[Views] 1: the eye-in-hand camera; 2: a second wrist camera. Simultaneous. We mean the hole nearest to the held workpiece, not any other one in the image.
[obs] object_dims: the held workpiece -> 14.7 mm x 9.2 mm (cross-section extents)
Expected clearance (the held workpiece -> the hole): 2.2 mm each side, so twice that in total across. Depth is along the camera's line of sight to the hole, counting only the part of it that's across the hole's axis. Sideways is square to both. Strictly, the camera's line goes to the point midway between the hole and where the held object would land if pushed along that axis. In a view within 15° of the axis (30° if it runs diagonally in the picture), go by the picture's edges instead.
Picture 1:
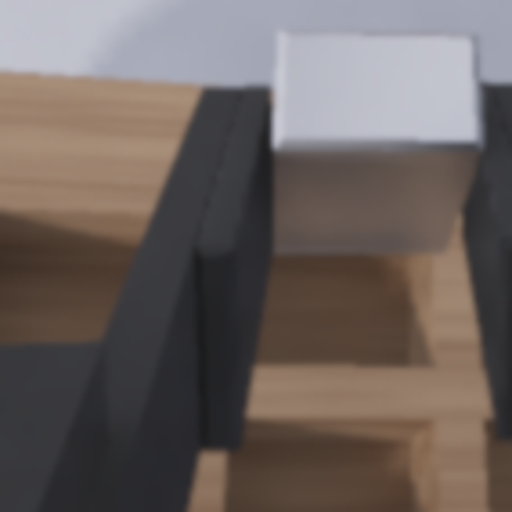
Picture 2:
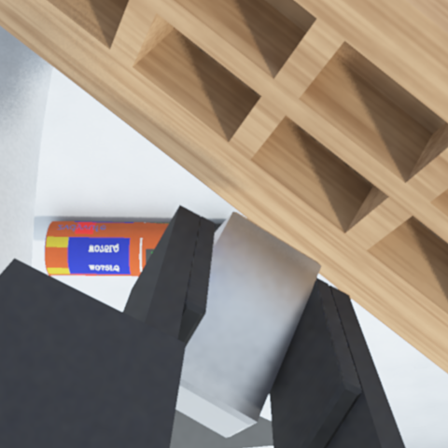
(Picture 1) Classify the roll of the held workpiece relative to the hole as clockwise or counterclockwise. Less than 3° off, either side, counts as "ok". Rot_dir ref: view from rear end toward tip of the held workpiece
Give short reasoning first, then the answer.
Across its tip, its midline runs from (282, 204) to (435, 205)
Matched to the hole, that would run from (282, 204) to (435, 205)
So it's rolled about 0°
Final answer: ok

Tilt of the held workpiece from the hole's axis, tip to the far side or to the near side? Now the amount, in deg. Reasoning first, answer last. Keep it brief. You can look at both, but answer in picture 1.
Tip at (359, 204)
20 mm back along its center line: (375, 113)
If it were straight, that would be at (409, 114)
The difference has a component of 15.9 px to the near side
At about 12.14 px/mm, that's 15.9 / 12.14 = 1.3 mm
Its rear end leans asin(1.3 / 20) = 4° that way, so its tip points to the far side
Final answer: Far side, 4°

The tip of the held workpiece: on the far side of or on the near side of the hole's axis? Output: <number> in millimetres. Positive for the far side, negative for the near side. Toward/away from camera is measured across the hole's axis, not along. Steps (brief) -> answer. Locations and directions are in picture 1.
Picture 1: tip at (359, 204), hole at (336, 292)
Picture 2: tip at (266, 248), hole at (316, 177)
Let g be the gap along the axis, d the offset away from picture 1's camera, and s the offset to the right in picture 1
s ≈ -2.2 mm
In picture 1 it looks 7.3 mm out along the axis: 0.31 g + 0.95 d + 0.03 s = 7.3
In picture 2 it looks 12.5 mm out along the axis: 0.78 g + 0.51 d - 0.36 s = 12.5
Solving: g = 12.6 mm, d = 3.6 mm
Final answer: +3.6

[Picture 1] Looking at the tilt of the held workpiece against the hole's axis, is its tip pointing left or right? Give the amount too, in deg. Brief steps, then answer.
Tip at (359, 204)
20 mm back along its center line: (375, 113)
If it were straight, that would be at (409, 114)
The difference has a component of 29.7 px left
At about 13.39 px/mm, that's 29.7 / 13.39 = 2.2 mm
Its rear end leans asin(2.2 / 20) = 6° that way, so its tip points right
Final answer: Right, 6°

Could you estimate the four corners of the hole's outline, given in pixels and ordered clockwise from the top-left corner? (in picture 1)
(239, 218), (431, 227), (435, 368), (231, 364)

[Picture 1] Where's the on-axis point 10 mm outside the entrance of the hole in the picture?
(355, 260)

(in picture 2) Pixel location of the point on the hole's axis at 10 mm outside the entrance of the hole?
(286, 222)

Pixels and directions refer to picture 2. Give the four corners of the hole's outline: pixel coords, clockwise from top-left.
(285, 115), (389, 196), (344, 233), (250, 159)

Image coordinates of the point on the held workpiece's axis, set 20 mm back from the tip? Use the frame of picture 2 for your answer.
(207, 370)

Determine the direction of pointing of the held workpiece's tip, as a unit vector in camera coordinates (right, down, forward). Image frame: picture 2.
[0.35, -0.70, 0.63]

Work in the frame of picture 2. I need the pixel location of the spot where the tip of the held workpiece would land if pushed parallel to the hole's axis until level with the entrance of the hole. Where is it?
(305, 190)

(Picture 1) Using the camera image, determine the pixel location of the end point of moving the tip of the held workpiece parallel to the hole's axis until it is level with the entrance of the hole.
(335, 249)

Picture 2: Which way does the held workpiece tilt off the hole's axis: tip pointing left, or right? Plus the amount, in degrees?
Left, 7°

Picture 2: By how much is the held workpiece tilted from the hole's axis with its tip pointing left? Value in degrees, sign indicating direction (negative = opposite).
+7
